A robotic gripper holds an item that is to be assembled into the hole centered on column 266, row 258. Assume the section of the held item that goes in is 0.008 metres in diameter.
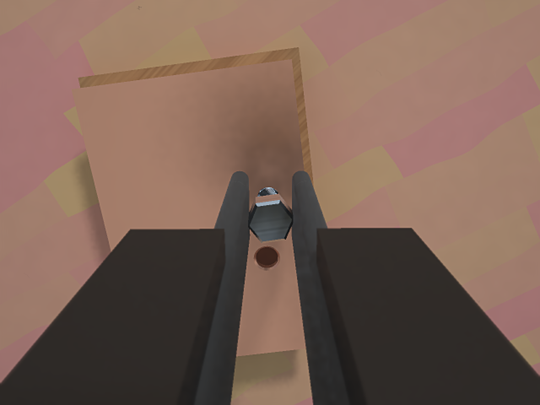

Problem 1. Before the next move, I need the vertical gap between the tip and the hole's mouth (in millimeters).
1.3 mm
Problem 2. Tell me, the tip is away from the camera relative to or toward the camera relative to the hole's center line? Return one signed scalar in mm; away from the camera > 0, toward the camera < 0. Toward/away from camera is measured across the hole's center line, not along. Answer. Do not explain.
-23.4
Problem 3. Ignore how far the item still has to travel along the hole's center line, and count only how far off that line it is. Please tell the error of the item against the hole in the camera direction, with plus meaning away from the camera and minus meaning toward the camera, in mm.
-23.4 mm
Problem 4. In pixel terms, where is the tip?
(268, 197)
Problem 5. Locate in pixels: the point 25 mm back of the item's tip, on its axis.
(270, 219)
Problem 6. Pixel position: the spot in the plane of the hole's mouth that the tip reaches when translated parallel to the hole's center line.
(268, 196)
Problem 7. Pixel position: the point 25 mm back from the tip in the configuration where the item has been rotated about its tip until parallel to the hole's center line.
(268, 220)
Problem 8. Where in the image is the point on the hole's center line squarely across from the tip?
(266, 259)
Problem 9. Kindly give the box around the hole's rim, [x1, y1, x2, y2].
[255, 247, 278, 268]
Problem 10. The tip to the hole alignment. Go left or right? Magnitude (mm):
Left, 0.3 mm
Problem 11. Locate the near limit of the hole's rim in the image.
(267, 247)
